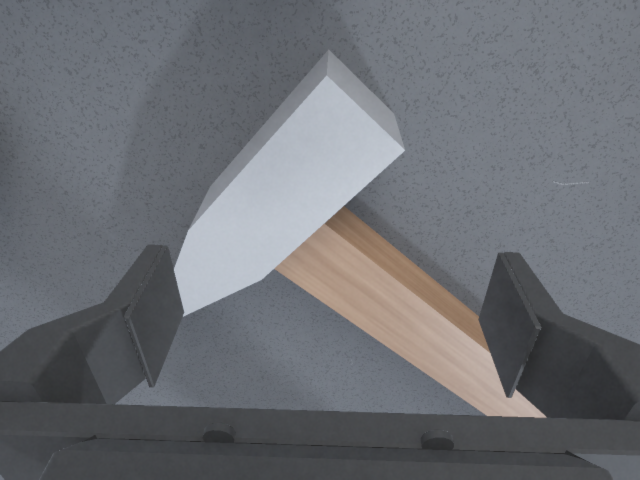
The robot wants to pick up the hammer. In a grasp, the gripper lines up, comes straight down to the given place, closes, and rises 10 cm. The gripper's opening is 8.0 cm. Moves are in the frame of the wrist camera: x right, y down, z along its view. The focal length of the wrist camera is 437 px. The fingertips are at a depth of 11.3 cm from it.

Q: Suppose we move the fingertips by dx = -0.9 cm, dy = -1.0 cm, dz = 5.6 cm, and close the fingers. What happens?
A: A finger hits the hammer on the way in.

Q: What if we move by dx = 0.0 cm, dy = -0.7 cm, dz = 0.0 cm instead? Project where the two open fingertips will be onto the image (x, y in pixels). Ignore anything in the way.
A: (177, 252) and (487, 258)
